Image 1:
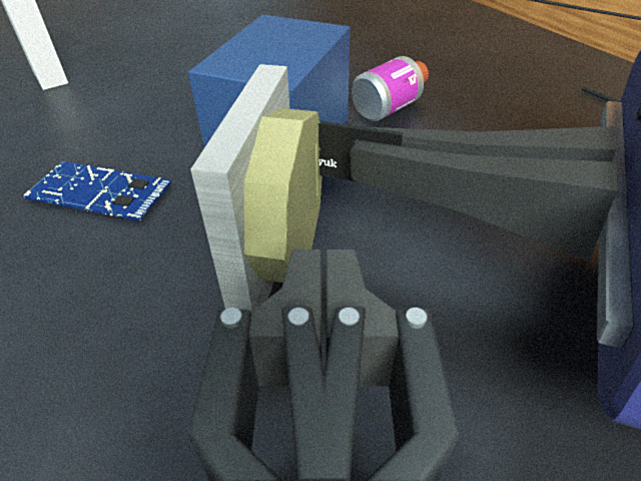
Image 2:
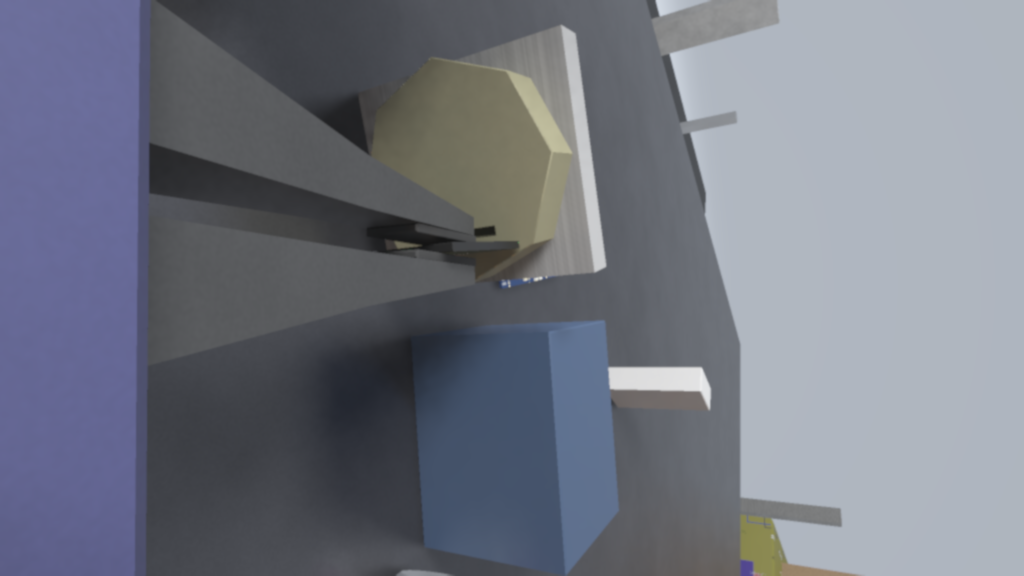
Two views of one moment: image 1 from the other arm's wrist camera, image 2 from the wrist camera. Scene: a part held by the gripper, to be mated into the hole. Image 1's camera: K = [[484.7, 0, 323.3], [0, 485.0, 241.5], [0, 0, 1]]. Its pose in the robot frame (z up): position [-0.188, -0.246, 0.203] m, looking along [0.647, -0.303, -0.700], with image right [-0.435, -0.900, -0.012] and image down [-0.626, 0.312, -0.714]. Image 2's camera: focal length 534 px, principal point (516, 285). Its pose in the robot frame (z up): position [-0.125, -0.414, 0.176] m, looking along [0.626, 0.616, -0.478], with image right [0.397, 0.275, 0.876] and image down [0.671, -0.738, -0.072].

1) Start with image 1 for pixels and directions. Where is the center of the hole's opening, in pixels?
(316, 170)

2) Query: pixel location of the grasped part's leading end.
(319, 148)

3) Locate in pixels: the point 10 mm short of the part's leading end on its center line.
(343, 152)

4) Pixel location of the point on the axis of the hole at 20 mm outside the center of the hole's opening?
(366, 176)

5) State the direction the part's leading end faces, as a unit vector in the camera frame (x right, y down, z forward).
[-0.96, -0.19, 0.22]

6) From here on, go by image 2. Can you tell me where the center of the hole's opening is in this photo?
(459, 235)

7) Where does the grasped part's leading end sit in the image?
(482, 248)

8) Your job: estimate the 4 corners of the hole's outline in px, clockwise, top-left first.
(424, 235), (494, 225), (496, 235), (426, 245)

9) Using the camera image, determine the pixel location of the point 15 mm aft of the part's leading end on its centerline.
(452, 249)

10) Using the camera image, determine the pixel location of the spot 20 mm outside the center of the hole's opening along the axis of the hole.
(416, 243)

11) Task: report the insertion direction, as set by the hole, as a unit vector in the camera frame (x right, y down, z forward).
[0.46, -0.19, 0.87]

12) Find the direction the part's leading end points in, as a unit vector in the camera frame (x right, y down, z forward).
[0.47, -0.08, 0.88]

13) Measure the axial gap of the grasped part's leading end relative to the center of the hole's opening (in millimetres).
0.3

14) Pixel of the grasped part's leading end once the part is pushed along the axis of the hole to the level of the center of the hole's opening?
(483, 248)

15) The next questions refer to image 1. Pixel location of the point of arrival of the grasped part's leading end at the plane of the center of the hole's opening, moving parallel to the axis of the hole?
(318, 148)

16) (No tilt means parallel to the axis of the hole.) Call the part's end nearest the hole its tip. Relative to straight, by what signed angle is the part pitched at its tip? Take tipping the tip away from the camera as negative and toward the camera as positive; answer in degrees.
-5°

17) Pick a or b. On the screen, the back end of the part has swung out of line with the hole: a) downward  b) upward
a

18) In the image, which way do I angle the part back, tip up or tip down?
Tip down

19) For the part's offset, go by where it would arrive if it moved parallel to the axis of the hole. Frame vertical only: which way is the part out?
Toward the top

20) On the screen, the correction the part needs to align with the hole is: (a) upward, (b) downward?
(b) downward

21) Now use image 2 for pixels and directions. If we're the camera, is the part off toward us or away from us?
toward us
